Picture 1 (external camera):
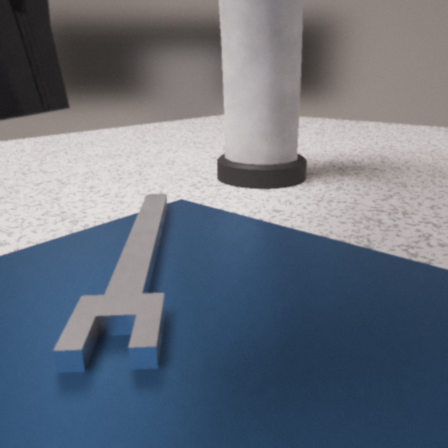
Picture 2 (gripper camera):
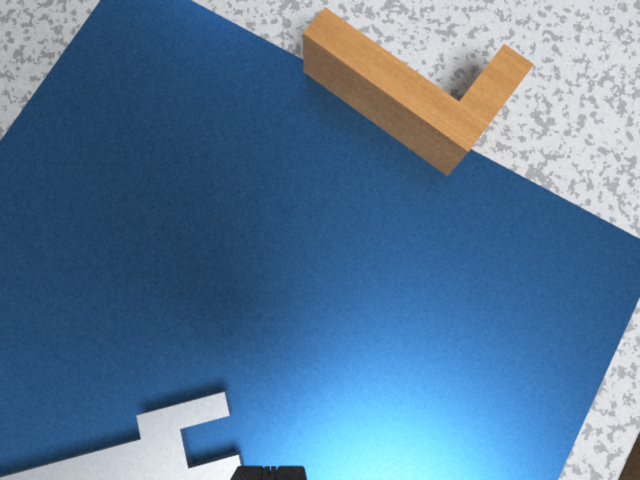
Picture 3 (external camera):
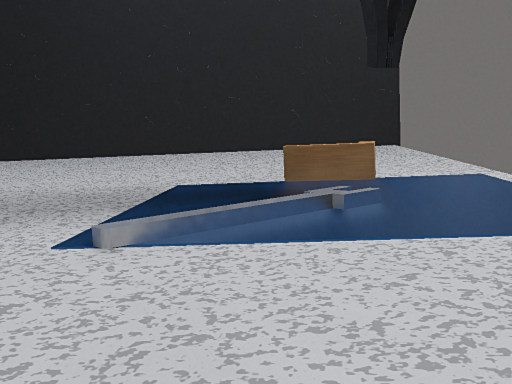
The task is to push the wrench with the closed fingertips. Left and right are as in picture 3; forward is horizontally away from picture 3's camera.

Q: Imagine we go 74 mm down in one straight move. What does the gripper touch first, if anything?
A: Nothing
